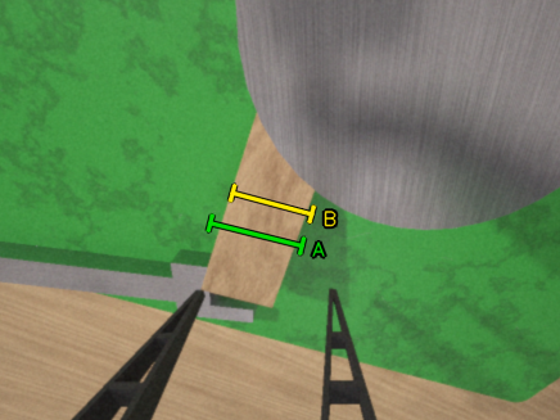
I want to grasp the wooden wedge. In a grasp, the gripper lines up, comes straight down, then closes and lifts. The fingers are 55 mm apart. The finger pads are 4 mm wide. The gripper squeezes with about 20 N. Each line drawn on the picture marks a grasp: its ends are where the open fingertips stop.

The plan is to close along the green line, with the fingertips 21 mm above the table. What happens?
It's held firmly, and lifts cleanly.
